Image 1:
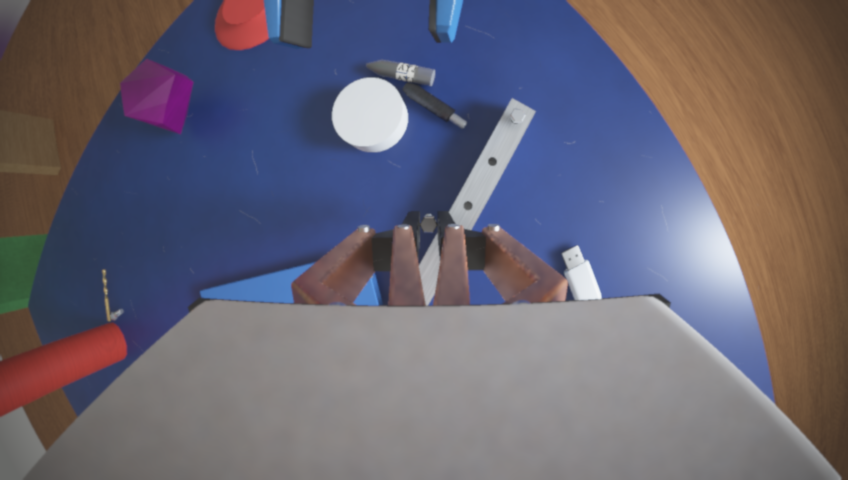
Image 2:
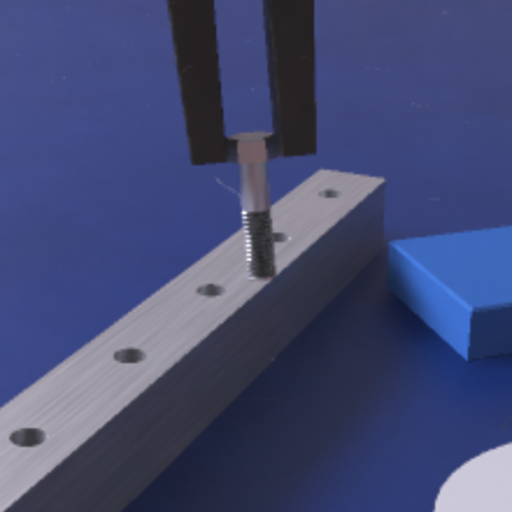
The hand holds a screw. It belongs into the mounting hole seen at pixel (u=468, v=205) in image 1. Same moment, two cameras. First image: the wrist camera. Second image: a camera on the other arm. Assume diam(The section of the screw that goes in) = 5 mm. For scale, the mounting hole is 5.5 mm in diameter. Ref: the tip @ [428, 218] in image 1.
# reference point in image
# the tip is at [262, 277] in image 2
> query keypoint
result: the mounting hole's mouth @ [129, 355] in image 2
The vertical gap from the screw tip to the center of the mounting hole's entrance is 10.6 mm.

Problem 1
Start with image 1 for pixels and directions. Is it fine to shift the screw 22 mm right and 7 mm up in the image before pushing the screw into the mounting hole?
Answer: No. Tilt the screw's top 5° left and 8° up in the image, pivoting on its tip. Then make that move, and slide it straight in.
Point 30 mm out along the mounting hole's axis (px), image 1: [469, 203]
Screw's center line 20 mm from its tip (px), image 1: [428, 223]
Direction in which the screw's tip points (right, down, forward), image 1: [0.01, -0.20, 0.98]
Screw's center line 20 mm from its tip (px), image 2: [252, 158]
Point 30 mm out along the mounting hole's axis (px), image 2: [125, 181]
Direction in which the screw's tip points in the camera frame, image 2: [0.06, 0.99, 0.14]
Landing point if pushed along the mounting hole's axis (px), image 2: [261, 334]
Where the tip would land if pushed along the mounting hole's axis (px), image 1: [430, 218]
